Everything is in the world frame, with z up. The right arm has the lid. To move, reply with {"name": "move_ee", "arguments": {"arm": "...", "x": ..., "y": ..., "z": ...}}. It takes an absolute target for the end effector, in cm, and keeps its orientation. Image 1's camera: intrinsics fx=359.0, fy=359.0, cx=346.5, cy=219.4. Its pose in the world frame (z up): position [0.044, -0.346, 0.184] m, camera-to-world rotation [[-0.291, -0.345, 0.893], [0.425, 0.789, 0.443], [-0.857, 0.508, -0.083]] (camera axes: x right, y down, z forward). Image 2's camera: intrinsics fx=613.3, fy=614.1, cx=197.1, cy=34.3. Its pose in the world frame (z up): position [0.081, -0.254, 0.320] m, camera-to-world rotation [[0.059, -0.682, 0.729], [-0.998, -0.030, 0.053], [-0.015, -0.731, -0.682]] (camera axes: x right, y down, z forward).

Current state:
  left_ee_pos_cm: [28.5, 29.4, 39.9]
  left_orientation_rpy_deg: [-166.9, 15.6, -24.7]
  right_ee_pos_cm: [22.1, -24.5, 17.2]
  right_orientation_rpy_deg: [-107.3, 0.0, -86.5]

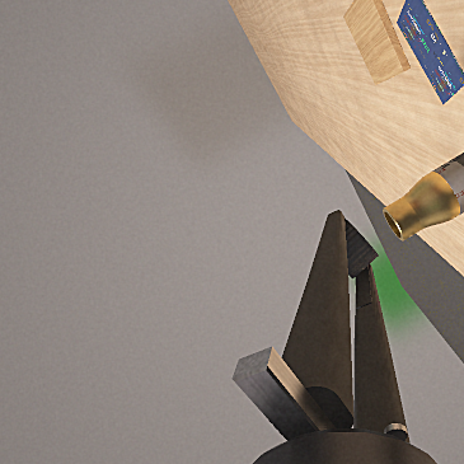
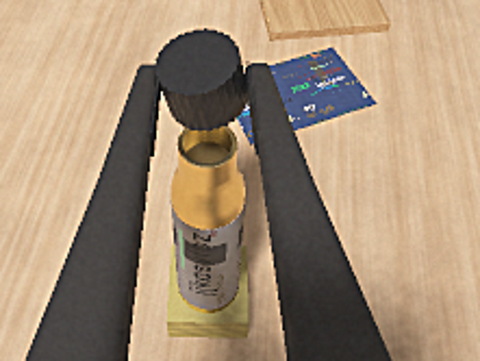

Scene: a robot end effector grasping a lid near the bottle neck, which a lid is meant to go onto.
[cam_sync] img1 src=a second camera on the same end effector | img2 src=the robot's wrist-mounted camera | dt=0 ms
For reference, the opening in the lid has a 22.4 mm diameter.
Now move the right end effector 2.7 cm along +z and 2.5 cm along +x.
{"name": "move_ee", "arguments": {"arm": "right", "x": 24.6, "y": -24.5, "z": 19.9}}
